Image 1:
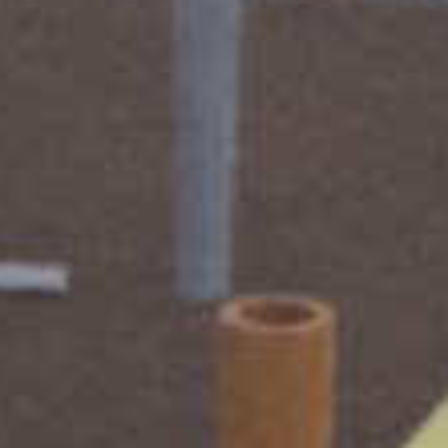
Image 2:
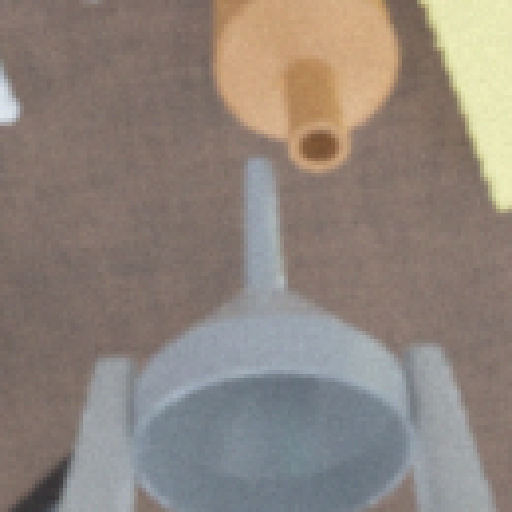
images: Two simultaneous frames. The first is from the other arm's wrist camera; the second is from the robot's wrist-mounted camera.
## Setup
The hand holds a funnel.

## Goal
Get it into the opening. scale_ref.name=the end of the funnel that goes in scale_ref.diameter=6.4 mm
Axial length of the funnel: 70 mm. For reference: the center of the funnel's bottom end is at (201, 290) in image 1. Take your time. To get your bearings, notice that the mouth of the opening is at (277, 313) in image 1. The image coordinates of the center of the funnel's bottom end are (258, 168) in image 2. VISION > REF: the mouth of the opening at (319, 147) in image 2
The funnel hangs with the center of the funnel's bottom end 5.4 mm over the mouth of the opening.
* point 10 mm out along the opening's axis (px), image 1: (278, 221)

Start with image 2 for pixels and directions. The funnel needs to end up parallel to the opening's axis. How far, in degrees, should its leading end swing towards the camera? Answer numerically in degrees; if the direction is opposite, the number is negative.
-2
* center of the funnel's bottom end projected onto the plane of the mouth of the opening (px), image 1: (200, 342)
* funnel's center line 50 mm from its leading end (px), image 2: (268, 360)

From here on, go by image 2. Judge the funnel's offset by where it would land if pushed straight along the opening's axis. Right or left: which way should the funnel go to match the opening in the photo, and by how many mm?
Right, 12.3 mm

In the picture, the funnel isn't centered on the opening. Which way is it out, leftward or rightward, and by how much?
Leftward, 12.3 mm
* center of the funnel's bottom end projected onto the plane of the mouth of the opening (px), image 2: (257, 152)

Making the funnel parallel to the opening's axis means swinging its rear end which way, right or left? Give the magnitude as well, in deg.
right, 1°
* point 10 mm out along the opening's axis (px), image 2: (324, 176)
